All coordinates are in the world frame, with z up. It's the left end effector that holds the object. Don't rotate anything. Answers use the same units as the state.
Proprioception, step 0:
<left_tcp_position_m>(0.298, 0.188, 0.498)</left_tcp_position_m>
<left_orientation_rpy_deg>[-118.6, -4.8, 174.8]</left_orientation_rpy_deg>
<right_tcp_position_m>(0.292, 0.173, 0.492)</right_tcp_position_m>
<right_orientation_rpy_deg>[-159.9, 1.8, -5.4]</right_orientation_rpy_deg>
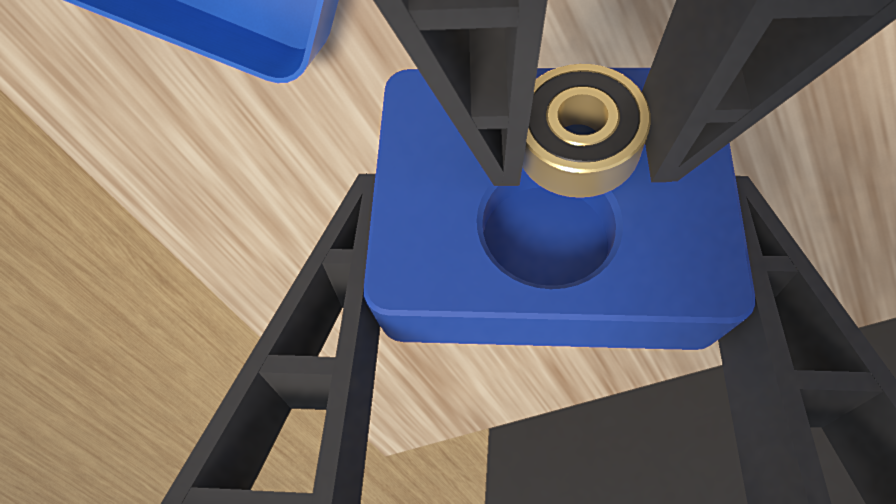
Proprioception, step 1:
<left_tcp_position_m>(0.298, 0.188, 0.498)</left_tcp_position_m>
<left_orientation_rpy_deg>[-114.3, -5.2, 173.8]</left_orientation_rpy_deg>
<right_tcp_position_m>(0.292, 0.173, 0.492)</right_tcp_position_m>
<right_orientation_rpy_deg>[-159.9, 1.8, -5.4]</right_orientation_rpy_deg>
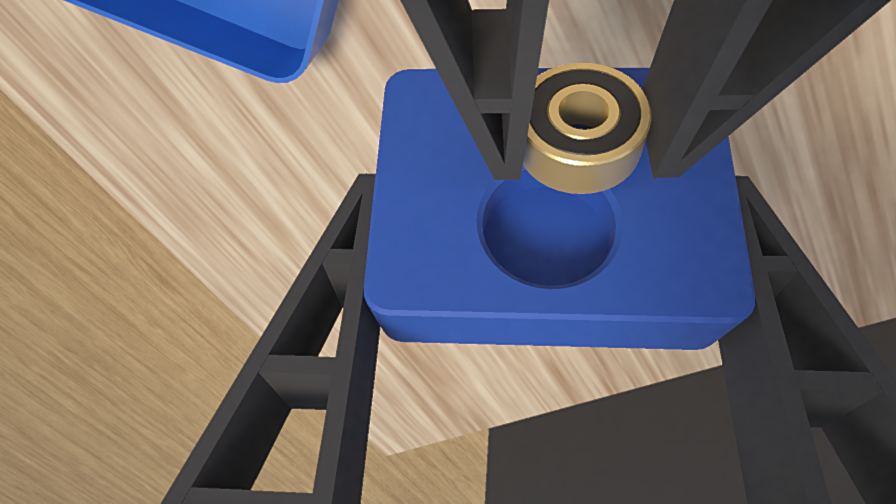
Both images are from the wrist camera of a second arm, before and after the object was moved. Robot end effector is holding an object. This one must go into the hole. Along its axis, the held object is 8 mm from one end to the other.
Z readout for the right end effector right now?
0.492 m
